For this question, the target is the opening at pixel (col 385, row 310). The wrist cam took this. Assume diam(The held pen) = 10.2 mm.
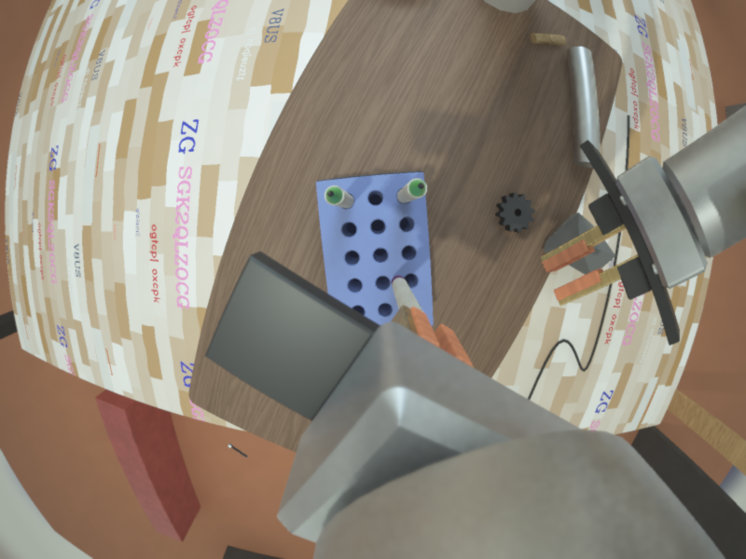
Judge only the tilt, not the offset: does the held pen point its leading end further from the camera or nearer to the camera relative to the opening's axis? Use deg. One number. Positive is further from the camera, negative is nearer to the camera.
2

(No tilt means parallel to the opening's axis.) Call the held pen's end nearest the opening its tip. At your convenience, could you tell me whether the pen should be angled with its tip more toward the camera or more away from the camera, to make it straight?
Toward

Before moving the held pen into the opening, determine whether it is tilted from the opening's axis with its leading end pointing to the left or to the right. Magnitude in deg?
1 deg left

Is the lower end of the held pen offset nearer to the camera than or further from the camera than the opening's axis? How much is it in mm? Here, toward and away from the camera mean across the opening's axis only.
21.3 mm nearer

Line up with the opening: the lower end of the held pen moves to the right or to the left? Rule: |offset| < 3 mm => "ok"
left

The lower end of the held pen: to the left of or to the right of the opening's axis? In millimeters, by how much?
13.5 mm right
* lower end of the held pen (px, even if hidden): (398, 281)
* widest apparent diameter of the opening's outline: 14 px
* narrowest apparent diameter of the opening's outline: 13 px
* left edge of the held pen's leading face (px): (392, 283)
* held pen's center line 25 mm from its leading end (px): (401, 288)
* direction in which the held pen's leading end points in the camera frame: [-0.01, -0.17, 0.98]
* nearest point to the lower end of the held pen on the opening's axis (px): (385, 313)
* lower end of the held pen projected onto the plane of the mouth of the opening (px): (397, 279)
